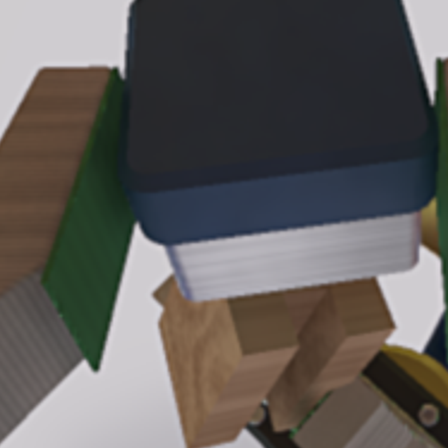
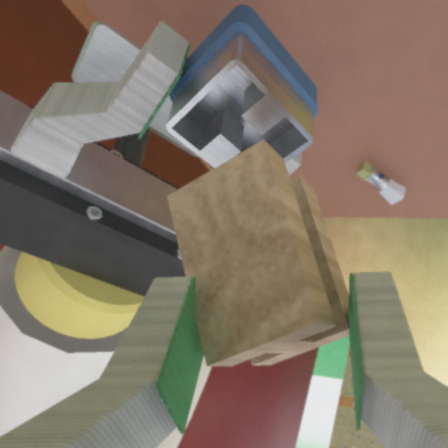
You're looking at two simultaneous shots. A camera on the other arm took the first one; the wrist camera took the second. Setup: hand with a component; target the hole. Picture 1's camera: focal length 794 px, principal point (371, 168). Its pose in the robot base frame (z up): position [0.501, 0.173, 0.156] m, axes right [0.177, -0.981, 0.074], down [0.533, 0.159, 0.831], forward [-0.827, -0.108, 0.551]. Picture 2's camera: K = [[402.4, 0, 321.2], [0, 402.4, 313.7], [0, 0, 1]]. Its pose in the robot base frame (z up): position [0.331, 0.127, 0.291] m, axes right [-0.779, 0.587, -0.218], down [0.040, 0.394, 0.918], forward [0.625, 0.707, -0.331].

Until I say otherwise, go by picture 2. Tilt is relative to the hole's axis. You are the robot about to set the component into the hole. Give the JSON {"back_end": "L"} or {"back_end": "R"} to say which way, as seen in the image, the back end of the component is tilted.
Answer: {"back_end": "R"}

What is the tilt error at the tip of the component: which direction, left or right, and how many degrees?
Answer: Left, 19°

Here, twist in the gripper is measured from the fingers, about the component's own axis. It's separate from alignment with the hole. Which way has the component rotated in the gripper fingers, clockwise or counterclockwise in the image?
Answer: Counterclockwise

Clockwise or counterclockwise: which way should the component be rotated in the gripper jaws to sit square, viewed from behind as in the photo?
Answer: Clockwise

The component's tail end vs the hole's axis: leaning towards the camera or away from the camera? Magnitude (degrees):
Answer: away, 12°

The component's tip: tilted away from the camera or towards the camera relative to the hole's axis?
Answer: towards

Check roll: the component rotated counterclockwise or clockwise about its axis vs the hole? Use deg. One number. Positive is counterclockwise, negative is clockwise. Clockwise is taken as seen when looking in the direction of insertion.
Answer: -12

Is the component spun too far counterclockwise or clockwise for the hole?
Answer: Clockwise

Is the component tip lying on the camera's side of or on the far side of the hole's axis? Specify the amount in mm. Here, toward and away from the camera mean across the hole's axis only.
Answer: camera's side, 2.4 mm

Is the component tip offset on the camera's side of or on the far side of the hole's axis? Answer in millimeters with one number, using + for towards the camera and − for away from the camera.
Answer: 2.4

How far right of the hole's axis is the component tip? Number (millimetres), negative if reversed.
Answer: 3.0

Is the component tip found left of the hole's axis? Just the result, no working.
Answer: no
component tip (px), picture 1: (298, 268)
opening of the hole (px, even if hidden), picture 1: (292, 192)
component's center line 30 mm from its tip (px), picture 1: (249, 351)
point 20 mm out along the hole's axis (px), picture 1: (305, 274)
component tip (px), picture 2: (246, 192)
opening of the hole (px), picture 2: (241, 134)
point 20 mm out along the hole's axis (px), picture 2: (234, 186)
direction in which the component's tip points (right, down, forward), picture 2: [-0.29, -0.93, 0.22]
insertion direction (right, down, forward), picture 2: [-0.02, -0.87, 0.50]
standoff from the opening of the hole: 23.7 mm
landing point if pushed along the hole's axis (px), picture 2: (253, 129)
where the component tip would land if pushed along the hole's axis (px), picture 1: (283, 171)

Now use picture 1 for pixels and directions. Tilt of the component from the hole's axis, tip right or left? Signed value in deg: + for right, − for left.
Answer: 22

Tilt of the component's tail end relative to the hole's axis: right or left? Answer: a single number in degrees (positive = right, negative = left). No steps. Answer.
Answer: -22
